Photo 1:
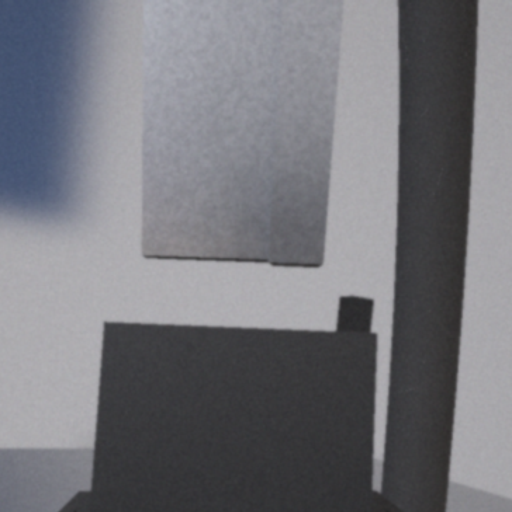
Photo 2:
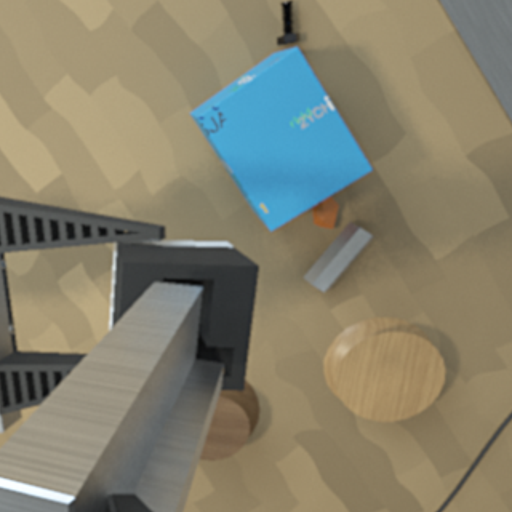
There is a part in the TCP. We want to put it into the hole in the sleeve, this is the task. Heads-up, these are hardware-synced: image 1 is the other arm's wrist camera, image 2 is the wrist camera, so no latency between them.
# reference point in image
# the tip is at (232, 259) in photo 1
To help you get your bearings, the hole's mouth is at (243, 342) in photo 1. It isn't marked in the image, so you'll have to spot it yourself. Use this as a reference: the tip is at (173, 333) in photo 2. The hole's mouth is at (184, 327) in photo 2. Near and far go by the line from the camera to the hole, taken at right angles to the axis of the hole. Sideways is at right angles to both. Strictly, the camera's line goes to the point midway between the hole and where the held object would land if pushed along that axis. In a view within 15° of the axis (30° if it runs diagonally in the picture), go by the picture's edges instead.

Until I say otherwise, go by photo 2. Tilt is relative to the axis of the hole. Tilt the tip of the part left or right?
Left
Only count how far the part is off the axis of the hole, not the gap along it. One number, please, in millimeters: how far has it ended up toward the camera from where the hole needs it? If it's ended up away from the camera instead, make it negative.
+5 mm
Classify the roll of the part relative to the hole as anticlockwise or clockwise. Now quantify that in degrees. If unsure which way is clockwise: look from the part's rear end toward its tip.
Clockwise, 1 deg
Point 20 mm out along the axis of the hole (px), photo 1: (248, 251)
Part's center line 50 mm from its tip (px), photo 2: (141, 385)
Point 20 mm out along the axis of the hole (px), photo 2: (193, 345)
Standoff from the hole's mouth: 16 mm
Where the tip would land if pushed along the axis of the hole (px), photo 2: (167, 320)
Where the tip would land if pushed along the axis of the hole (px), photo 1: (228, 338)
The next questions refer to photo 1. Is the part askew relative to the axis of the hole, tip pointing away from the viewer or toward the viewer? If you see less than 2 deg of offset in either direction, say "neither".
Away
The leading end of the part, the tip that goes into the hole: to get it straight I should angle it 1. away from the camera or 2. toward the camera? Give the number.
2
